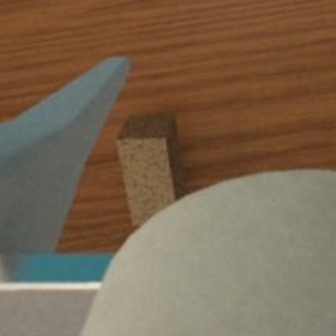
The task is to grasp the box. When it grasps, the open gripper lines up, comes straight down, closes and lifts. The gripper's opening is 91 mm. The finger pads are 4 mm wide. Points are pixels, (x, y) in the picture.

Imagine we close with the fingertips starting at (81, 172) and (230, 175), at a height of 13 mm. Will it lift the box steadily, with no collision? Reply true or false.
true
